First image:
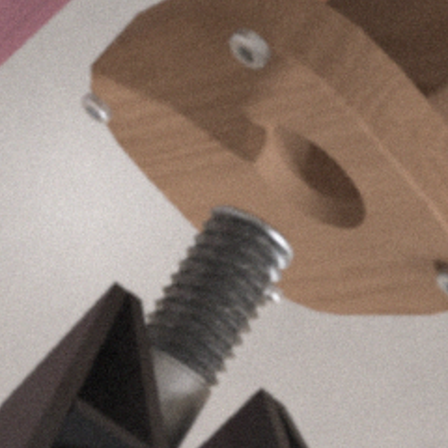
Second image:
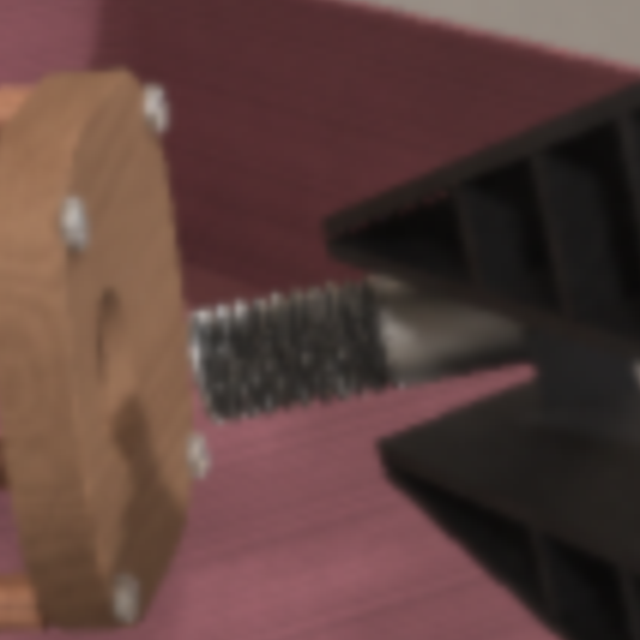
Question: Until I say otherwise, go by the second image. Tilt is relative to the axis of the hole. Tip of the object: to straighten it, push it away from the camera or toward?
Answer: Toward
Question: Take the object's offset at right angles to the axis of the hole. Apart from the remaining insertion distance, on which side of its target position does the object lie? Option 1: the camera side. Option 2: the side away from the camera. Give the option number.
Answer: 2
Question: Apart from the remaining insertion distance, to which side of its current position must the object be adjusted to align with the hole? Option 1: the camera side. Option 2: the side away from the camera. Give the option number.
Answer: 1
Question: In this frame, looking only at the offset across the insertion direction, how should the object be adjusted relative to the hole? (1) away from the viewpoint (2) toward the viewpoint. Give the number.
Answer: 2
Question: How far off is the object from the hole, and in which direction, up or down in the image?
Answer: 1 mm up
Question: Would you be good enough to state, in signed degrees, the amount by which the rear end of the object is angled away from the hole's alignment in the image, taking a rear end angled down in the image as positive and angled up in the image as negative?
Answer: -9°
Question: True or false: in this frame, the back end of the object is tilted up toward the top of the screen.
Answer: True
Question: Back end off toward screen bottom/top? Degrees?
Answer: Toward screen top, 9°
